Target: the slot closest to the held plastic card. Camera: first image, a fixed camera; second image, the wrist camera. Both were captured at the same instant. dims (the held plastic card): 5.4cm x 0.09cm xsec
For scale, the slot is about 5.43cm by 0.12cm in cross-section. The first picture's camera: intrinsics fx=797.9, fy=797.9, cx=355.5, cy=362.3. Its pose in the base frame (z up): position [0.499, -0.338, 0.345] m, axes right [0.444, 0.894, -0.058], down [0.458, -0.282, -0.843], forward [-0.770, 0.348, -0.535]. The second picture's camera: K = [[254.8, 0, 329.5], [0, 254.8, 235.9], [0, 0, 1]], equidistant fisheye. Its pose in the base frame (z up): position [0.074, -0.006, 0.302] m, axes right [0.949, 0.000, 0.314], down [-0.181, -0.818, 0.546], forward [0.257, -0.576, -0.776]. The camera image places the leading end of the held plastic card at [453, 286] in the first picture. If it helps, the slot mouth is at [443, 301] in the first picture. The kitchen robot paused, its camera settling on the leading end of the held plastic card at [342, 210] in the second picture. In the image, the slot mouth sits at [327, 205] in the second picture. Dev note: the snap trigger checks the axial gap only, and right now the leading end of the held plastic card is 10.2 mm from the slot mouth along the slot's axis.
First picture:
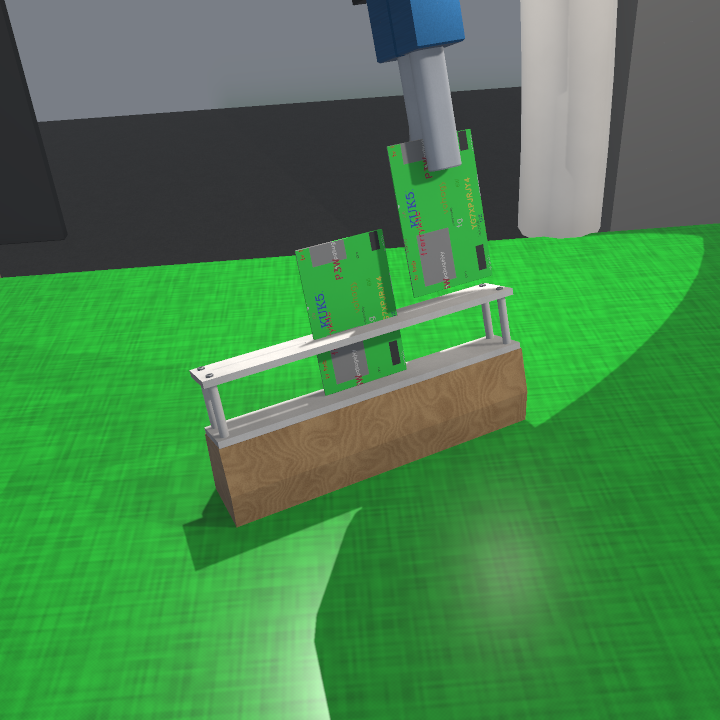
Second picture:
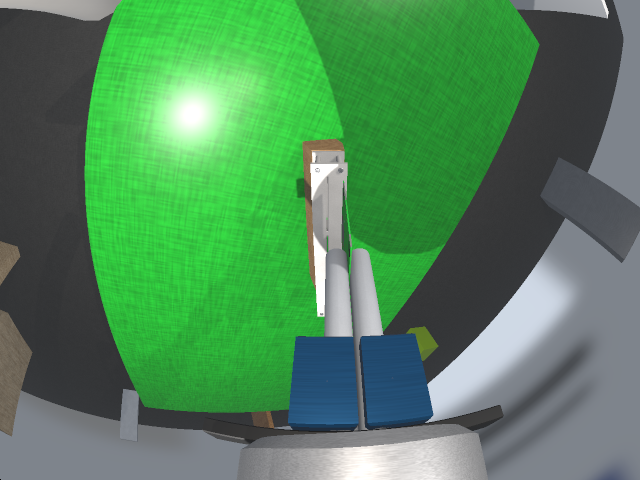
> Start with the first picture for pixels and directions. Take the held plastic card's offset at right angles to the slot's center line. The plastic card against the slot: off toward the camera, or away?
toward the camera
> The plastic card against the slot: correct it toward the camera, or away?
away
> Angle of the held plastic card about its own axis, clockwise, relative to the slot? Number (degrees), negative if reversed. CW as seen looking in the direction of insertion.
0.0
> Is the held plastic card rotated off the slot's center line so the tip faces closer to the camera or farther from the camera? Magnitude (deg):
1.2° closer
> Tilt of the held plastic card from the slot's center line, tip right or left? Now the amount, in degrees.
0.6° right
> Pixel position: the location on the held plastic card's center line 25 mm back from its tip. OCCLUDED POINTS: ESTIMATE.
[447, 244]
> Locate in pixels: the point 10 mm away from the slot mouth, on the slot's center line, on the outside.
[441, 285]
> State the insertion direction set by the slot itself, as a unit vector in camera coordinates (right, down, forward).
[0.18, 0.94, 0.29]
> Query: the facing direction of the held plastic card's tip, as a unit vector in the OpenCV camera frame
[0.19, 0.94, 0.27]
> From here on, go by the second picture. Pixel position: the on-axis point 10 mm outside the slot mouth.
[327, 211]
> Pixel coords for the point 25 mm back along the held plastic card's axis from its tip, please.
[344, 226]
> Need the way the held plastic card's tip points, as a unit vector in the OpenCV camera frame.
[0.00, -0.58, 0.82]
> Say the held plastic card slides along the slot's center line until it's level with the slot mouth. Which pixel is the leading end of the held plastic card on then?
[341, 204]
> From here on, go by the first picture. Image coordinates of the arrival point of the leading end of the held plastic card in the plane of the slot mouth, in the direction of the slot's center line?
[456, 303]
